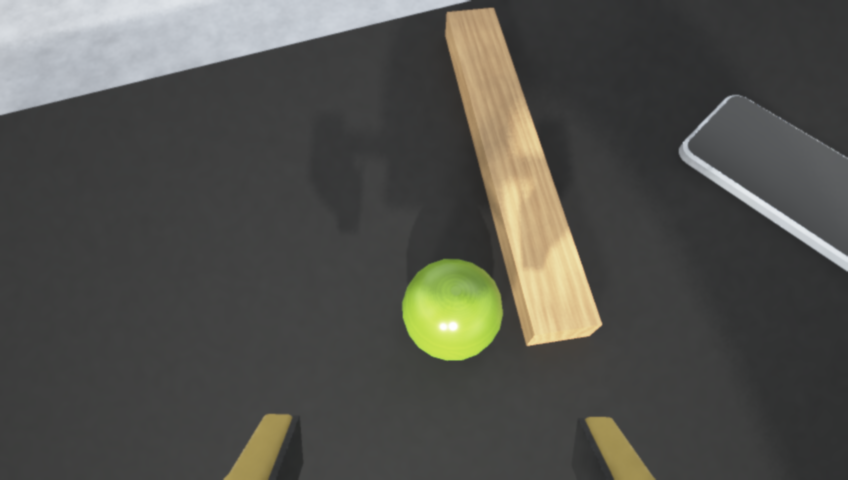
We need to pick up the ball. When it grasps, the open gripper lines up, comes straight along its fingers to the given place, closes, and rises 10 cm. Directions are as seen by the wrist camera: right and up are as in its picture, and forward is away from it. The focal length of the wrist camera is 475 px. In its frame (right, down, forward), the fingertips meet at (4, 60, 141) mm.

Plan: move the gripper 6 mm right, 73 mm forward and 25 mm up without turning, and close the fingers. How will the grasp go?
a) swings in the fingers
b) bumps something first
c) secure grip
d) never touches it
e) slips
c

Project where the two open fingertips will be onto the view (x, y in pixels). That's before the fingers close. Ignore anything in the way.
(356, 316) and (535, 318)

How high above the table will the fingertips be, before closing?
29 mm
